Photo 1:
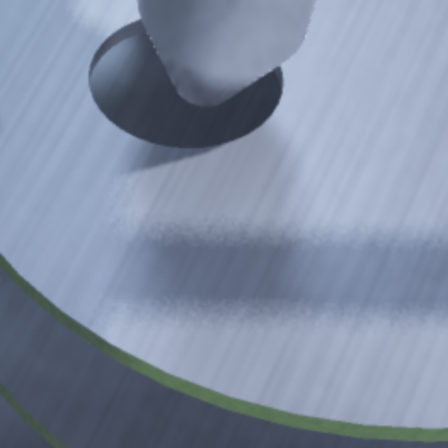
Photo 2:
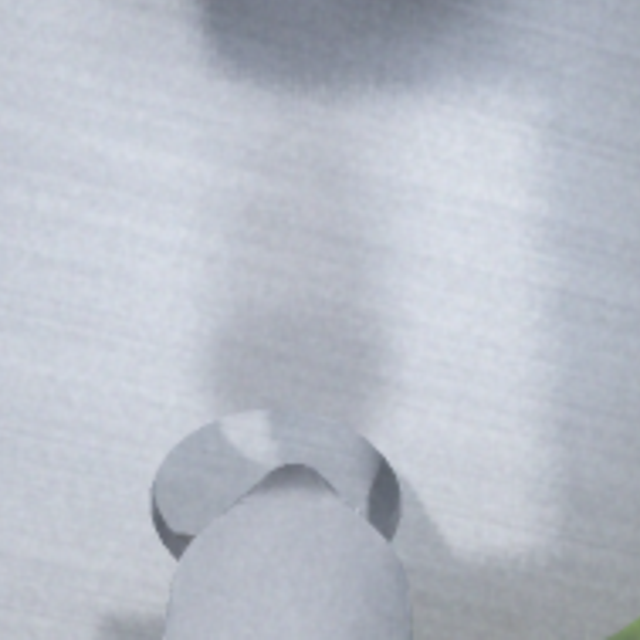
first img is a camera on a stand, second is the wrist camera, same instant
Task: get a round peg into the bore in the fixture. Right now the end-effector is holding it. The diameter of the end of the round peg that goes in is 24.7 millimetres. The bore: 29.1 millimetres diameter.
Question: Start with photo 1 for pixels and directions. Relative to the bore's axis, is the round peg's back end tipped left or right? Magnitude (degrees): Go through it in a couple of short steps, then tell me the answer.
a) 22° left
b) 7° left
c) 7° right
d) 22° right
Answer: Leading end at (202, 86)
10 mm back along its center line: (215, 36)
If it were straight, that would be at (206, 35)
The difference has a component of 9.1 px right
At about 6.94 px/mm, that's 9.1 / 6.94 = 1.3 mm
Its back end leans asin(1.3 / 10) = 7° that way, so its leading end points left
Answer: c
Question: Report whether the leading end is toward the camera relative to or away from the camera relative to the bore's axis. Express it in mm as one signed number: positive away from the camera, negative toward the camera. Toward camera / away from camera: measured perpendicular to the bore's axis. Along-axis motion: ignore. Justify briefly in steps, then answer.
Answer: Photo 1: leading end at (202, 86), bore at (185, 78)
Photo 2: leading end at (294, 494), bore at (276, 506)
Let g be the gap along the axis, d the offset away from photo 1's camera, and s the offset to the right in photo 1
s ≈ 2.6 mm
In photo 1 it looks -1.0 mm out along the axis: 0.73 g + 0.69 d = -1.0
In photo 2 it looks 2.0 mm across the axis (right is positive): -1.0 d - 0.06 s = 2.0
Solving: g = 0.7 mm, d = -2.2 mm
Answer: -2.2
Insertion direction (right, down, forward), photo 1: [0.02, 0.59, 0.81]
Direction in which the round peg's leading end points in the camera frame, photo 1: [-0.11, 0.57, 0.81]
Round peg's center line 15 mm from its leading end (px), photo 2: (289, 602)
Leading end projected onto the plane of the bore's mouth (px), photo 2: (294, 489)
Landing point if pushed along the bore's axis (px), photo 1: (202, 90)
